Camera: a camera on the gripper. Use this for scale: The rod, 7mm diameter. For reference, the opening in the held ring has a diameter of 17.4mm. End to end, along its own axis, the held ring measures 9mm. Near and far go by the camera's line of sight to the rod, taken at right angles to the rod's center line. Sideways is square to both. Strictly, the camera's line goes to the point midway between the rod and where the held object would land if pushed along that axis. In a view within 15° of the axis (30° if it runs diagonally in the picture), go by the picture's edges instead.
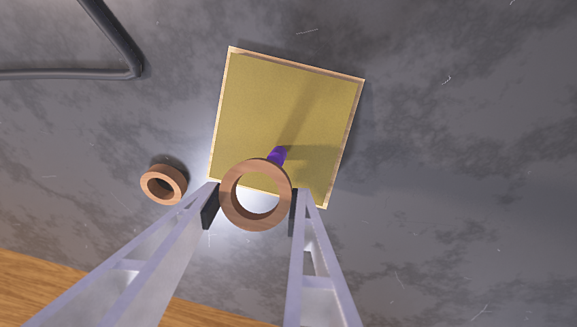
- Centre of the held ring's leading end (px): [258, 191]
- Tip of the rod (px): [274, 161]
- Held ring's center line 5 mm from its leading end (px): [256, 193]
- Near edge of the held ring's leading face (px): [275, 162]
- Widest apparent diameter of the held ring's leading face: 68 px
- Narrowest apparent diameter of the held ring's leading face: 66 px
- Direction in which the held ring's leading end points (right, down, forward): [0.04, -0.10, 0.99]
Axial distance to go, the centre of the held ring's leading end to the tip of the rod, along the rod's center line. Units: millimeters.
Unclear from nearly end-on: about 0 to 12 mm. A side view would settle it.
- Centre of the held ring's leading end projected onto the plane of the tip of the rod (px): [260, 187]
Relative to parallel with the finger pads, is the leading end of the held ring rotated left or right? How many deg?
2° left
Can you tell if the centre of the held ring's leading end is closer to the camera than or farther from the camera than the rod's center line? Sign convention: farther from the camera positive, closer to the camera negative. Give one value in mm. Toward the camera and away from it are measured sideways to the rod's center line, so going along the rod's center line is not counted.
12.2
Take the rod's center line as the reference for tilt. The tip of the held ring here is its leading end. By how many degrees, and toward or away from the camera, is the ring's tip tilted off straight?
8 degrees, away from the camera.
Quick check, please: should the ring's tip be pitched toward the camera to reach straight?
Yes
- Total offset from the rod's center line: 12.2 mm
